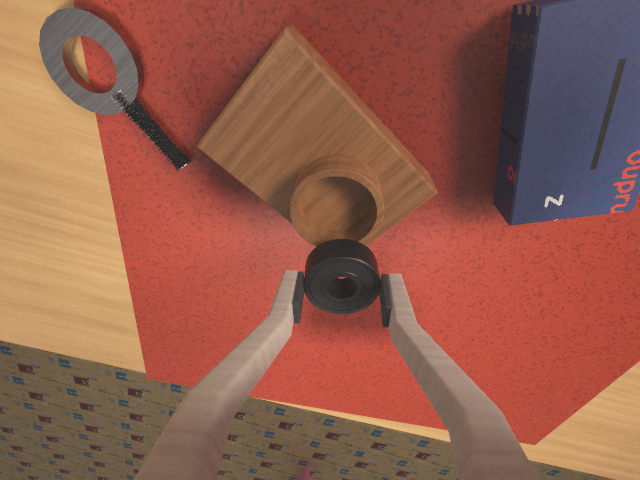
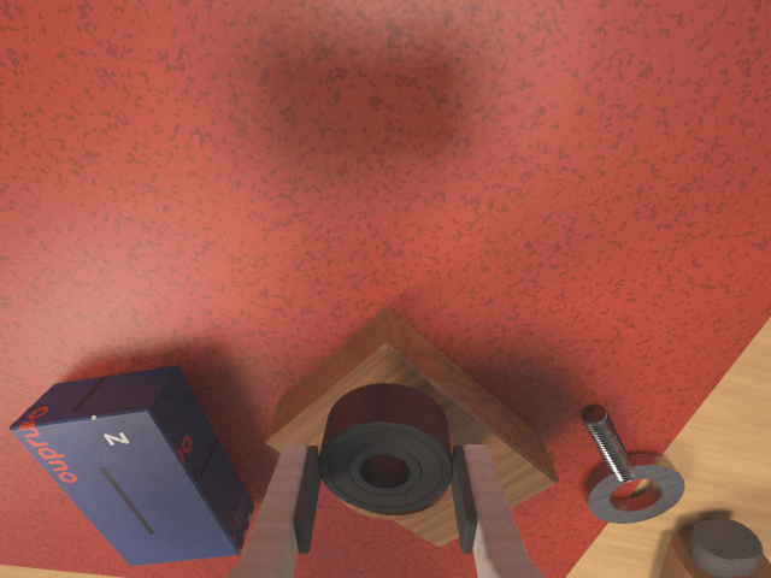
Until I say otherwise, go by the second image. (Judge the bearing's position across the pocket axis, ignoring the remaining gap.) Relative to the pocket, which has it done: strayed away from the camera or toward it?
toward
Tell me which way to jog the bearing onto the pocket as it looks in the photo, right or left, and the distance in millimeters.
Right, 2 millimeters
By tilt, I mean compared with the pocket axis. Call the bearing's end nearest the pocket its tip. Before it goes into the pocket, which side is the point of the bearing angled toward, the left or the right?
It's angled toward the right.
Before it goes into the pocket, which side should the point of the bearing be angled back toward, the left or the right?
It should be angled back toward the left.
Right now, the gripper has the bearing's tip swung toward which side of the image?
Right
